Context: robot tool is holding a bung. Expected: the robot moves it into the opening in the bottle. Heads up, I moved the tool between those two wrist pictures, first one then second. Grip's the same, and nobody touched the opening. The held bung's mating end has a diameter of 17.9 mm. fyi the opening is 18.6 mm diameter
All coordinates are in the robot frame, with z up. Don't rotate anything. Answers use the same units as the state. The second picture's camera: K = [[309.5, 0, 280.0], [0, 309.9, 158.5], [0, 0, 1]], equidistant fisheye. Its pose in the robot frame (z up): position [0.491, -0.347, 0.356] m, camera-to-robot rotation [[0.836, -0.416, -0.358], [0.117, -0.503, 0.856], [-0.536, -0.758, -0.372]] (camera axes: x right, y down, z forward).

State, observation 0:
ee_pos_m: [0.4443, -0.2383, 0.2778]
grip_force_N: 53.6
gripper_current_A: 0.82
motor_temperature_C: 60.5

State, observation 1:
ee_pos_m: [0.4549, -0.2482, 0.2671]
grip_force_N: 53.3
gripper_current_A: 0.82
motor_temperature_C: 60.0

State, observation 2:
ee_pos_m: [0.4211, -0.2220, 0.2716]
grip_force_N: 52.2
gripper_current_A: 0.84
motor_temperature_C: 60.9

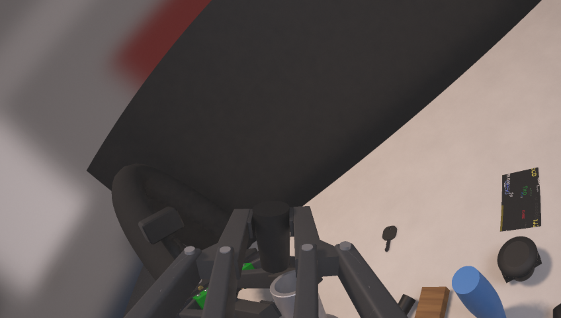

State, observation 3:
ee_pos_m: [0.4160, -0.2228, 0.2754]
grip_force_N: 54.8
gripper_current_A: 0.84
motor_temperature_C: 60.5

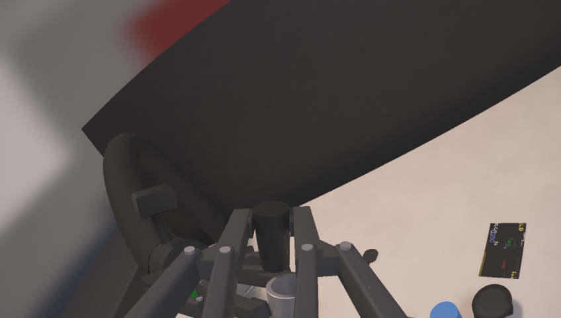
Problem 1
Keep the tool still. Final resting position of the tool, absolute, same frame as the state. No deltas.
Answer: [0.4160, -0.2228, 0.2754]
